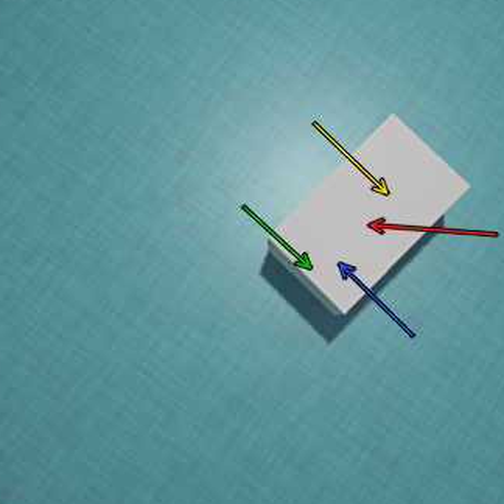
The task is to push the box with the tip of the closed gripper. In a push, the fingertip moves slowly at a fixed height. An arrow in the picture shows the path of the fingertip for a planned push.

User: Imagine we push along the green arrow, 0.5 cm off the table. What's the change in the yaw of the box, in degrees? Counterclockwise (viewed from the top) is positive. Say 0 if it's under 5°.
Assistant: 43
